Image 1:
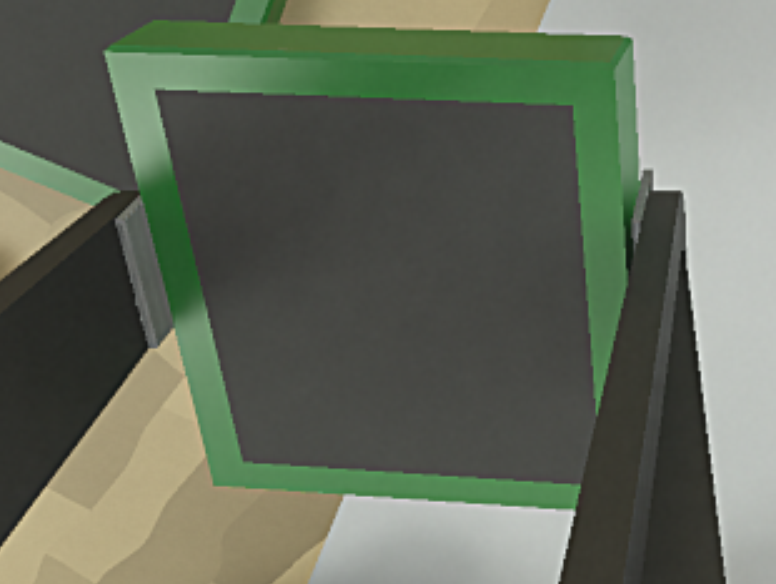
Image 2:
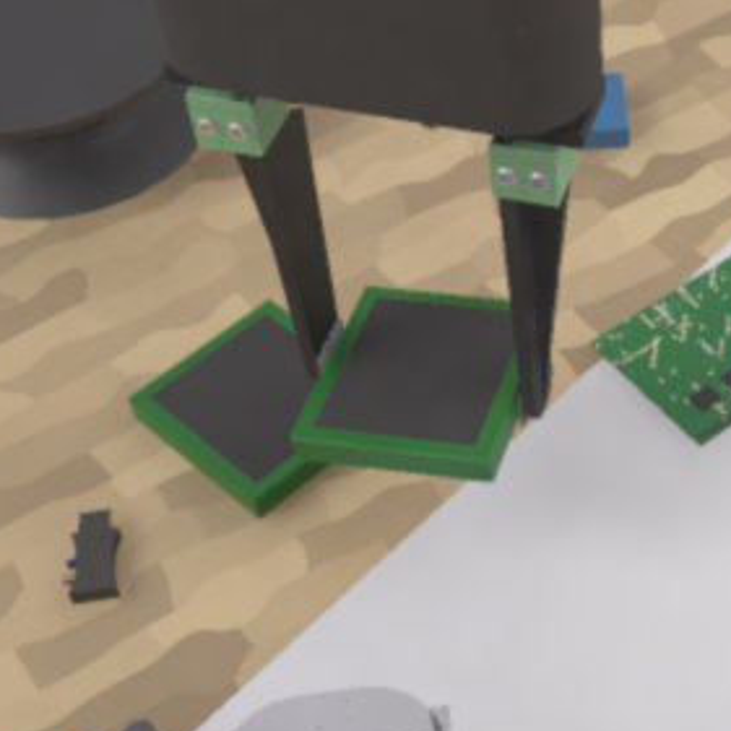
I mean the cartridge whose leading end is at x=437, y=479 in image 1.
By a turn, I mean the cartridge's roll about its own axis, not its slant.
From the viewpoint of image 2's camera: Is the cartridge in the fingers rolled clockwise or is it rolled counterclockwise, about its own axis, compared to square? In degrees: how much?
6 deg counterclockwise

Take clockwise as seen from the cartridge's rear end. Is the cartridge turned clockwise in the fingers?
yes

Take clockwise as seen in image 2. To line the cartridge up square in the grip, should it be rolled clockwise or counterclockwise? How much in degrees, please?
6 deg clockwise
